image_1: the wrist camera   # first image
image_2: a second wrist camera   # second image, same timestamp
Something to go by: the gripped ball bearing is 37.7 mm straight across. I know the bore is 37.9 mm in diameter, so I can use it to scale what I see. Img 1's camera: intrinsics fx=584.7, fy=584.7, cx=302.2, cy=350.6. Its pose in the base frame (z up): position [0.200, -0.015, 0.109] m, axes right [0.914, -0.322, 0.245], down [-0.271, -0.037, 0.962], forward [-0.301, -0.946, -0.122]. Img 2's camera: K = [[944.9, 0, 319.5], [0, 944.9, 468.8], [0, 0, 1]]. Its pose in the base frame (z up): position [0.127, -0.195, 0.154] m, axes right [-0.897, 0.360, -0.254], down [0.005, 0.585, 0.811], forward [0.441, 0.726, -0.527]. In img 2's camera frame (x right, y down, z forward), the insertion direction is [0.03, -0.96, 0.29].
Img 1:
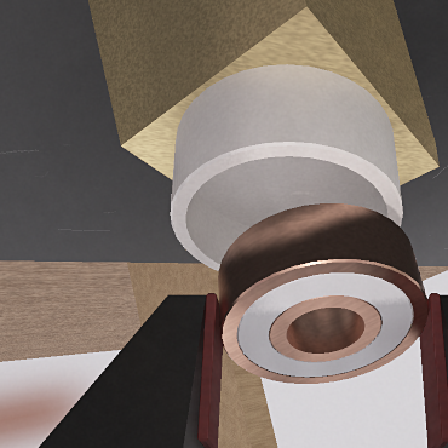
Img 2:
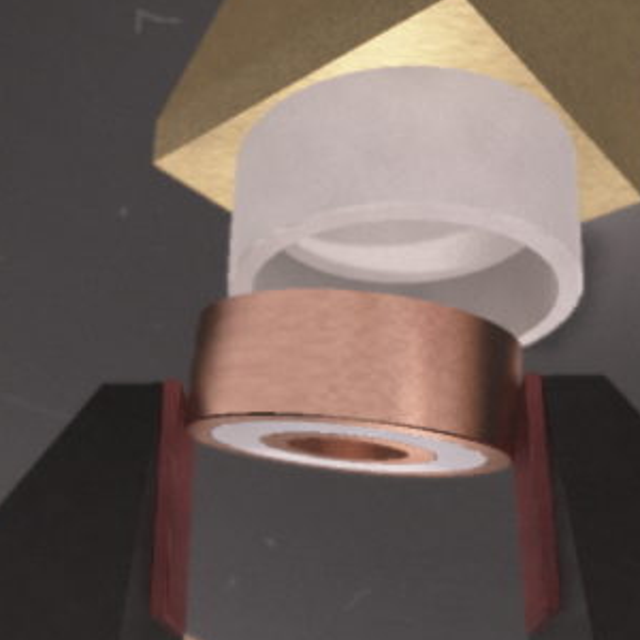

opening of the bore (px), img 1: (287, 227)
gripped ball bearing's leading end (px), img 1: (316, 277)
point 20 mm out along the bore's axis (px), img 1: (289, 321)
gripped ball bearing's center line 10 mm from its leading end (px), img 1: (323, 319)
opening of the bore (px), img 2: (402, 301)
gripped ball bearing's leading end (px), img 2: (358, 342)
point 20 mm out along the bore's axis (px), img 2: (402, 454)
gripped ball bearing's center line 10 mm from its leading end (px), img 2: (349, 426)
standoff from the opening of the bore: 8.0 mm
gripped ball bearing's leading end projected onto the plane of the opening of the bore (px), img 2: (359, 280)
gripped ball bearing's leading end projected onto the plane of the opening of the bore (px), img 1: (315, 242)
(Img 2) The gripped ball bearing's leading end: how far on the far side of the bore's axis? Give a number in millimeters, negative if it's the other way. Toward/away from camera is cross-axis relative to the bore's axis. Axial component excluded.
-5.4
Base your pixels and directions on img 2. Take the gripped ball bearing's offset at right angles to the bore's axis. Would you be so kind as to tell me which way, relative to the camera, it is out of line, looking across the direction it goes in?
Toward the camera
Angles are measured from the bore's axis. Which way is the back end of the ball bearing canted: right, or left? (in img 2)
It's canted left.
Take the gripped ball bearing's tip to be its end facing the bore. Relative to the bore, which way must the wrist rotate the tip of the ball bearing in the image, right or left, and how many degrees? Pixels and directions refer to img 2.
Left, 5 degrees
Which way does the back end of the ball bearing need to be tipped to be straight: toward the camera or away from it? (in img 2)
The back end needs to be tipped toward the camera.
